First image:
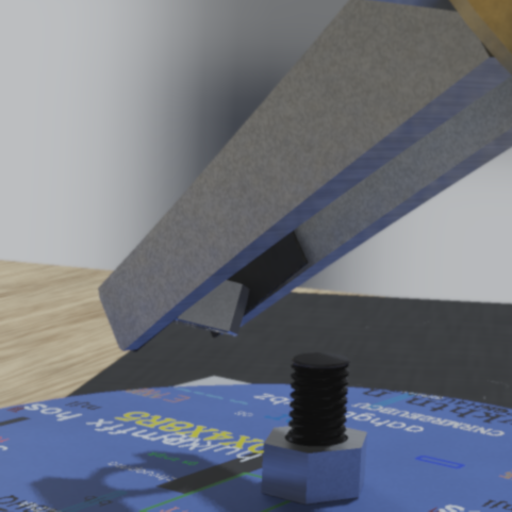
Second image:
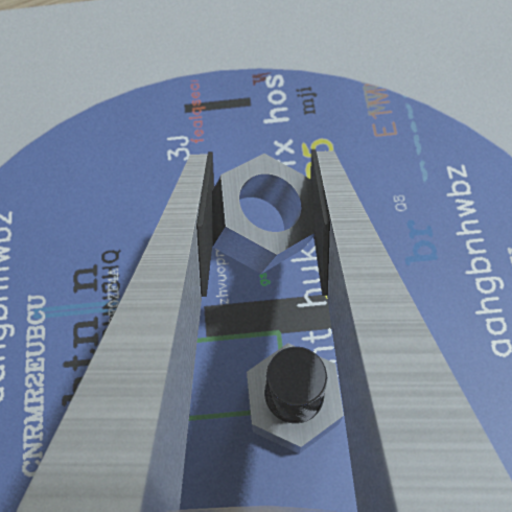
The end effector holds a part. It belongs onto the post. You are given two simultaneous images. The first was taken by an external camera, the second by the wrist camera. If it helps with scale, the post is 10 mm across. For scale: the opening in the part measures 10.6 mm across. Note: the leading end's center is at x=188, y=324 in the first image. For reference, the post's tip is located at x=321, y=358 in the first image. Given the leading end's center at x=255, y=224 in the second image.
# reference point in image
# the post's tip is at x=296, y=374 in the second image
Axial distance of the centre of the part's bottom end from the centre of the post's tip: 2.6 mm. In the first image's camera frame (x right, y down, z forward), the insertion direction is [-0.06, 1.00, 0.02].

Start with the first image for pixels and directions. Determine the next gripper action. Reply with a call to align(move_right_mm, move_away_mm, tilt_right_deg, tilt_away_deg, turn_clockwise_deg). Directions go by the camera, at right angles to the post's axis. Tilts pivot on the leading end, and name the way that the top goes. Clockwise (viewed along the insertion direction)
align(22.5, -13.8, -12, -13, 0)
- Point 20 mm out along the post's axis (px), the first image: x=327, y=239
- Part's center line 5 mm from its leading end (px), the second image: x=263, y=211
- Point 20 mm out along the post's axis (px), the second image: x=302, y=338
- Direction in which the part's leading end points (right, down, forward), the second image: [-0.24, 0.42, 0.87]
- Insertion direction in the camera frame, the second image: [0.07, 0.42, 0.90]
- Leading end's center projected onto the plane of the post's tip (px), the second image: x=255, y=231
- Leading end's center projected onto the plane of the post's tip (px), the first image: x=187, y=339
